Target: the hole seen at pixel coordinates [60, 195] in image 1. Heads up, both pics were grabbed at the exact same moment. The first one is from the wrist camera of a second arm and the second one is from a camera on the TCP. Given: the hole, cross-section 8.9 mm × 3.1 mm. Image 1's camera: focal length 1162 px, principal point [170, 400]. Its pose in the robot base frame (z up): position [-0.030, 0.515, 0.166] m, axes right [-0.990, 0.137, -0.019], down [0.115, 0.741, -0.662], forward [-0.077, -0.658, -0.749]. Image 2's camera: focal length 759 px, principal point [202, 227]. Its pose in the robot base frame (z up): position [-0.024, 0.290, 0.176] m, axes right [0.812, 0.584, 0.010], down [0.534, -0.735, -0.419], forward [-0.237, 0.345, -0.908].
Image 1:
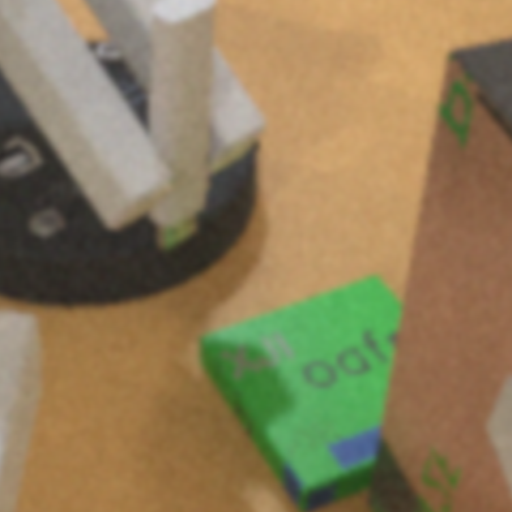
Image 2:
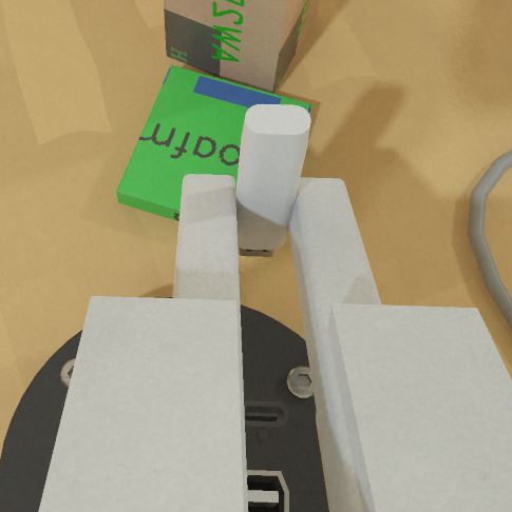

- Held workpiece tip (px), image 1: [176, 237]
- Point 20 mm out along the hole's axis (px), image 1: [51, 112]
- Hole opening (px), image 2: [262, 413]
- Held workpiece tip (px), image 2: [256, 251]
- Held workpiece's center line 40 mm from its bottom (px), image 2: [273, 148]
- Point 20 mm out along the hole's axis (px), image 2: [271, 392]
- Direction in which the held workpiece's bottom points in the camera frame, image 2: [-0.01, 0.47, 0.88]
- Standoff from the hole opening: 0.85 cm
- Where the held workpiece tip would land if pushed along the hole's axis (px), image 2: [253, 266]
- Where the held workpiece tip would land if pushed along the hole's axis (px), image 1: [176, 271]
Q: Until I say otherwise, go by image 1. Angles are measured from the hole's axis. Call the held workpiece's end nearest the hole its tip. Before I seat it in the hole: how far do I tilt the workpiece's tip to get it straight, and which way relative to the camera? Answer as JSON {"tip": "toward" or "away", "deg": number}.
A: {"tip": "toward", "deg": 2.8}
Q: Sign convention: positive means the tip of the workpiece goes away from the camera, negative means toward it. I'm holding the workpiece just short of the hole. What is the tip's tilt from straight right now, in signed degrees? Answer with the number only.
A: 2.8
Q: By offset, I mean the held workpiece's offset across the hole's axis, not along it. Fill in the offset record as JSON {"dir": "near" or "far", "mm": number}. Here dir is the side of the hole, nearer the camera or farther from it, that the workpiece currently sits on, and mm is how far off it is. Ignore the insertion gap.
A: {"dir": "near", "mm": 25.3}
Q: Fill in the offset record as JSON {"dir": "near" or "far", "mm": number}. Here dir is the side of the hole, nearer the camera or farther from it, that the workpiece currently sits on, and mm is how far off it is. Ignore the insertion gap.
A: {"dir": "near", "mm": 25.3}
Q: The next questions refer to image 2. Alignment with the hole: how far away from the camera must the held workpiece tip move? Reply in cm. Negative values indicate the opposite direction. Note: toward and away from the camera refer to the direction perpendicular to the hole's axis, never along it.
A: -3.19
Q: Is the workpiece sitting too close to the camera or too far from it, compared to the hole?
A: Too far
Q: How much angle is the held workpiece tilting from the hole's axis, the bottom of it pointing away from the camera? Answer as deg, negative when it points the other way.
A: -3.5
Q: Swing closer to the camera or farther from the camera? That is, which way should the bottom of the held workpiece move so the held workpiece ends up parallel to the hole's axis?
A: Farther
